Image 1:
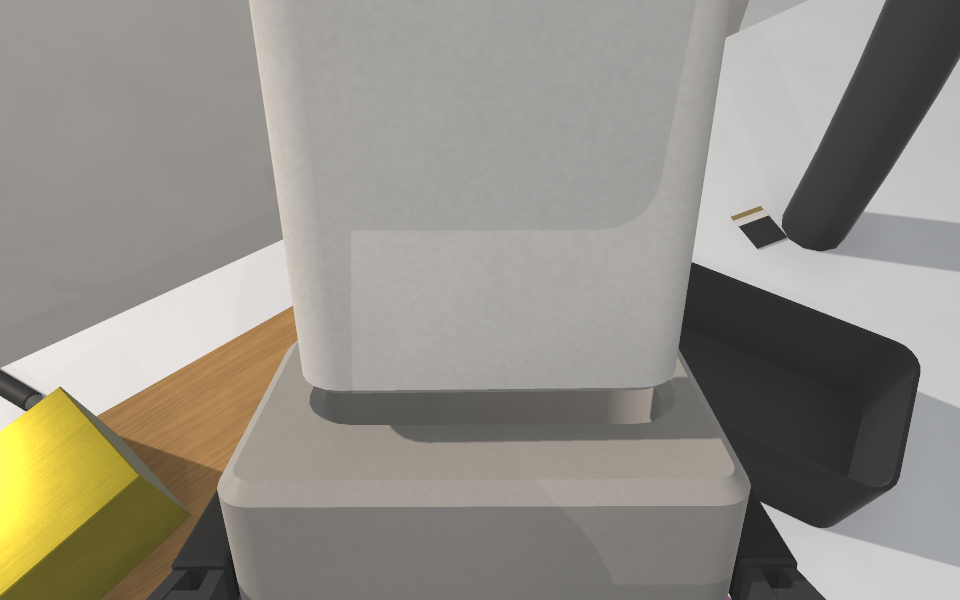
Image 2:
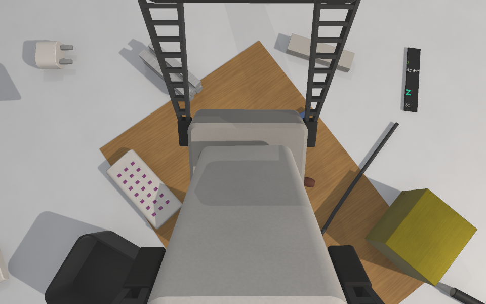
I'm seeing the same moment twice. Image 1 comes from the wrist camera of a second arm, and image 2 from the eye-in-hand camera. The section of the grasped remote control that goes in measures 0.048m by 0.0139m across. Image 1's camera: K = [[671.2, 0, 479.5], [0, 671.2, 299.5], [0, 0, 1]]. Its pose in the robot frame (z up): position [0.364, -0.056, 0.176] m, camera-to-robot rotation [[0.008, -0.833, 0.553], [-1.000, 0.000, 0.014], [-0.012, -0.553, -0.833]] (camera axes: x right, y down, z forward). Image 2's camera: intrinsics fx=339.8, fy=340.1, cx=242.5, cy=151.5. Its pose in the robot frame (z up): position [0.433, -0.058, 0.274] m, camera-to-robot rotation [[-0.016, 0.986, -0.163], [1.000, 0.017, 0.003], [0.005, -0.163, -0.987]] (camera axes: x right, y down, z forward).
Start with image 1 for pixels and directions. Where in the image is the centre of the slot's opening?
(492, 387)
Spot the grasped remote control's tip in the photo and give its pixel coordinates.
(488, 367)
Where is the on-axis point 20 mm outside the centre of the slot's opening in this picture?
(492, 259)
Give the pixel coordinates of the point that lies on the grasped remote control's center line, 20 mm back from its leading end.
(489, 225)
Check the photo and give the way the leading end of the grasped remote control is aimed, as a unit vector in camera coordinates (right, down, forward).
[0.00, 0.89, 0.45]
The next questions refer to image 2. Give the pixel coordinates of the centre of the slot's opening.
(245, 162)
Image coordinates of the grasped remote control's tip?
(246, 157)
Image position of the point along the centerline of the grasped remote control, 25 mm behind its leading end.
(246, 176)
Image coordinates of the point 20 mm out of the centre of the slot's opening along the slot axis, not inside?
(245, 178)
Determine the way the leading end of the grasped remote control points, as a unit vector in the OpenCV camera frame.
[0.01, -0.35, 0.94]
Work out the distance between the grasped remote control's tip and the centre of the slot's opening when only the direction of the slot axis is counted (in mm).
7.0
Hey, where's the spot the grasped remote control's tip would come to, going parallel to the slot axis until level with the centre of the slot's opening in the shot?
(246, 152)
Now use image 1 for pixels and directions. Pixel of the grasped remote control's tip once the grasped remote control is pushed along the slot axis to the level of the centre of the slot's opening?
(488, 411)
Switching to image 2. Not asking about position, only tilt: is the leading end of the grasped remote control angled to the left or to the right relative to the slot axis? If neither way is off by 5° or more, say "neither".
neither
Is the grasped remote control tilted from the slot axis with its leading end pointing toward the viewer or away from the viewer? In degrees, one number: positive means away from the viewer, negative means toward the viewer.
2
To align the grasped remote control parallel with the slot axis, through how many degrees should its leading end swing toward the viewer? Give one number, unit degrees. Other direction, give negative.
2
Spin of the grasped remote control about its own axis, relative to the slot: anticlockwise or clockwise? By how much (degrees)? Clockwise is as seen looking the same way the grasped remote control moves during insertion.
1° anticlockwise
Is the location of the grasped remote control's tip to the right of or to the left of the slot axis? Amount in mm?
0.6 mm right
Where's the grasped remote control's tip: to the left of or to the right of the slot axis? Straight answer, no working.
right
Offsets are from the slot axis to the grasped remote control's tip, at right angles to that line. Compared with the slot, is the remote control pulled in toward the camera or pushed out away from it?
Pulled in
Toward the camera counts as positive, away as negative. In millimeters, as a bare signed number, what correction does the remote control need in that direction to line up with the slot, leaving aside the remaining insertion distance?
-5.9
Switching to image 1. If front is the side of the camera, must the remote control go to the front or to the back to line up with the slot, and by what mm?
To the back, 5.9 mm.
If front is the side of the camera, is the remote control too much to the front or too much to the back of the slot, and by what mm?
Too much to the front, 5.9 mm.
